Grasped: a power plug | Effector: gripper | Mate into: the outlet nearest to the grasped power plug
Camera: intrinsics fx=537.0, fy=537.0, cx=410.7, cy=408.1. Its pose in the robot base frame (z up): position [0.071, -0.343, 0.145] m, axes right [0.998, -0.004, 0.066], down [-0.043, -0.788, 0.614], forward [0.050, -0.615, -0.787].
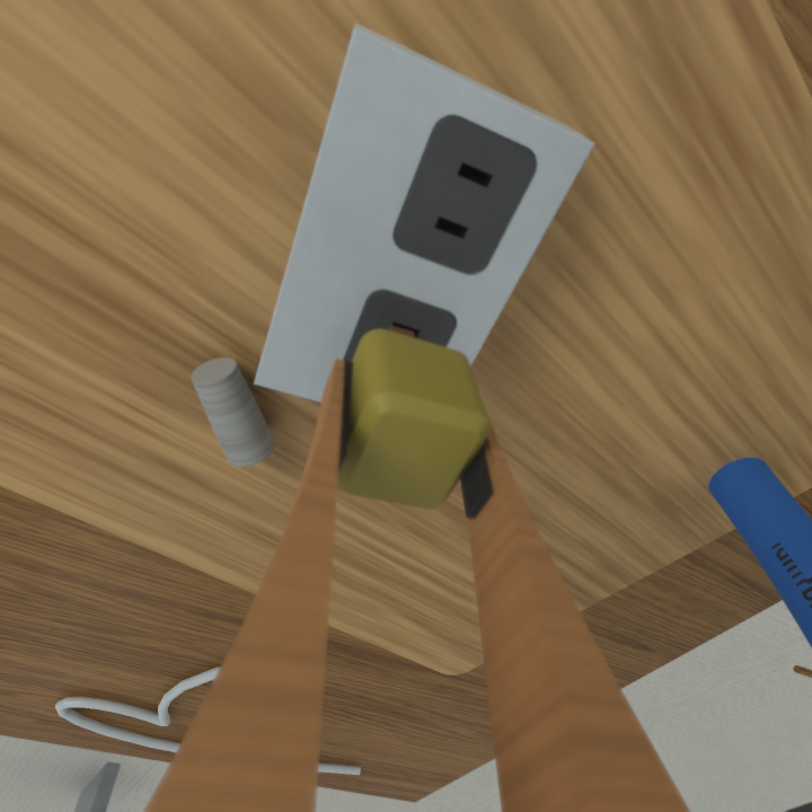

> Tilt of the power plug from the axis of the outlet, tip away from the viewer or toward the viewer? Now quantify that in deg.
1.5° toward
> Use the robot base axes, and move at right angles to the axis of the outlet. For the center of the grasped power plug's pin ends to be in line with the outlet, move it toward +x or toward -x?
+x
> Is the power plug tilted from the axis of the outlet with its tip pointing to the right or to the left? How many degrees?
2.7° left
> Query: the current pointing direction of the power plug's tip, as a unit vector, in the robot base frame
[-0.05, 0.02, -1.00]
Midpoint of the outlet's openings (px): (396, 349)
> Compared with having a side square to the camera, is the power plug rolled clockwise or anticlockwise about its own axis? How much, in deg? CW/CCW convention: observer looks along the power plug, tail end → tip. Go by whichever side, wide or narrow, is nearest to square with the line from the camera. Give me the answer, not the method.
28.9° clockwise
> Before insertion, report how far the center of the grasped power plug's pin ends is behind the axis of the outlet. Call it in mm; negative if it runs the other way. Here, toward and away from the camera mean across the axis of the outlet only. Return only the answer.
0
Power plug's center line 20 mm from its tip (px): (400, 393)
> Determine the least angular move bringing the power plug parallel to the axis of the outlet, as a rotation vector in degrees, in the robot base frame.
[-1, -3, 0]
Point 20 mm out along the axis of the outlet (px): (400, 392)
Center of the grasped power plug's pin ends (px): (392, 349)
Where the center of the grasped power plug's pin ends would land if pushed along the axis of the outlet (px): (392, 348)
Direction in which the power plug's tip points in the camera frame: [-0.11, -0.63, 0.77]
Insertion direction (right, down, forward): [-0.07, -0.61, 0.79]
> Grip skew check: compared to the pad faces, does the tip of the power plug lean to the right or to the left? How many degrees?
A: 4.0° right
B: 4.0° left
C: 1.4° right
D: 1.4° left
B
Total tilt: 3.1°
